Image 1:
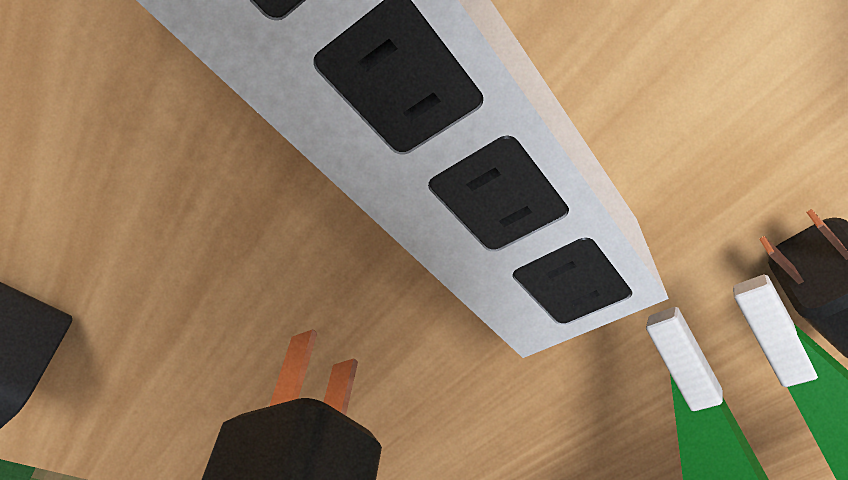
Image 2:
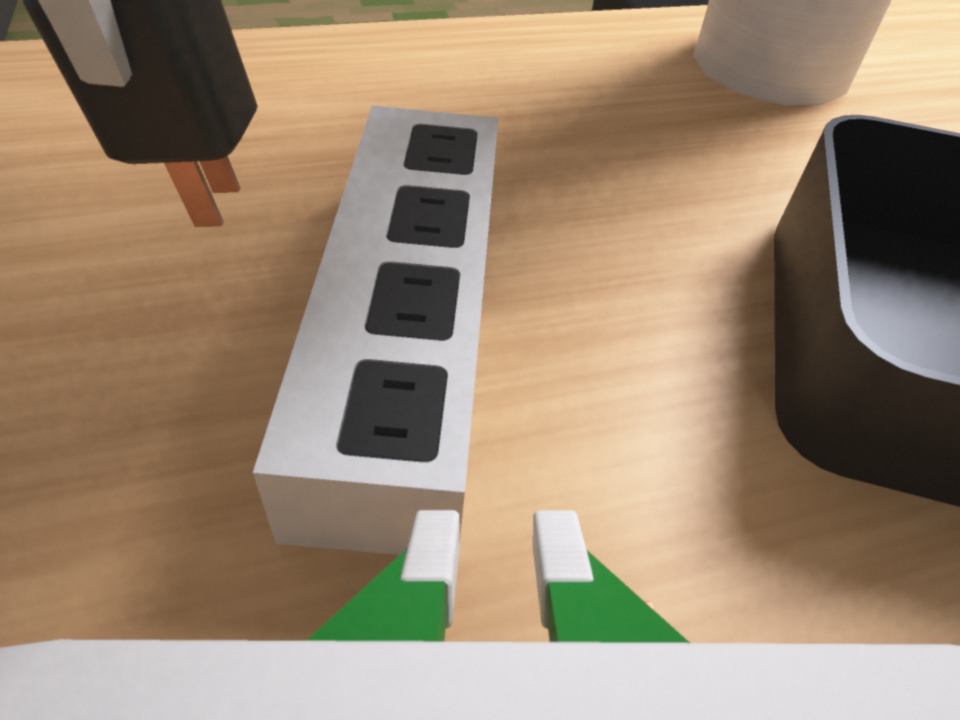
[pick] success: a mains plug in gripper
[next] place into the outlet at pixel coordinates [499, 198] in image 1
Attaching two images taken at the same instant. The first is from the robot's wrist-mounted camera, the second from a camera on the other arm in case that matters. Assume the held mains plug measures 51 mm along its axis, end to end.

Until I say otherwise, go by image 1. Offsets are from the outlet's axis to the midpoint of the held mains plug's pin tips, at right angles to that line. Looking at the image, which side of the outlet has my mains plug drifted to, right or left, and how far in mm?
Left, 36.4 mm
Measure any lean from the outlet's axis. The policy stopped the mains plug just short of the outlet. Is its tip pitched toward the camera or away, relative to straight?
Its tip is pitched toward the camera.
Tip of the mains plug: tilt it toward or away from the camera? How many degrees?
Away, 6°
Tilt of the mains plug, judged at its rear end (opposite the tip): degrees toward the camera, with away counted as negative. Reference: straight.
-6°
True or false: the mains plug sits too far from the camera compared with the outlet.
True
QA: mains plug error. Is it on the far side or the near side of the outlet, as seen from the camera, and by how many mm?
Far side, 25.9 mm
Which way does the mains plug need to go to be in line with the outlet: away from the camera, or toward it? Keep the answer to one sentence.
It needs to go toward the camera.
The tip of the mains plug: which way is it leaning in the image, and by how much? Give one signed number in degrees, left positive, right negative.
-7°
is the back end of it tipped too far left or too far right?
left
